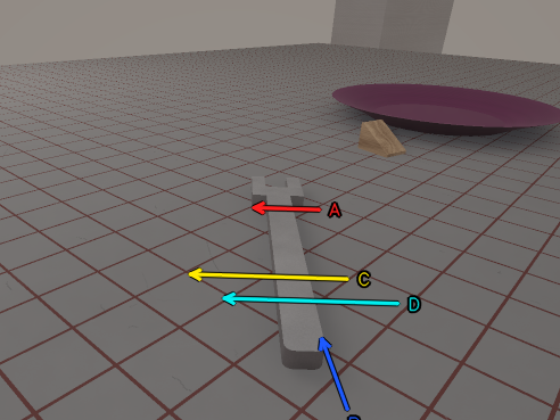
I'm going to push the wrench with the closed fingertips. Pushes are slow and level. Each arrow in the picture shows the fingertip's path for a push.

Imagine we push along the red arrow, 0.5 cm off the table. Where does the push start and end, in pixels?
From (319, 209) to (254, 207)

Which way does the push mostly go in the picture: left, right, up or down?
left

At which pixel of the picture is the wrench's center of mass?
(283, 235)

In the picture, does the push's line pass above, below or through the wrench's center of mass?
Above it

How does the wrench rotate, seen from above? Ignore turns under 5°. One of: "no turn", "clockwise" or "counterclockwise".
counterclockwise
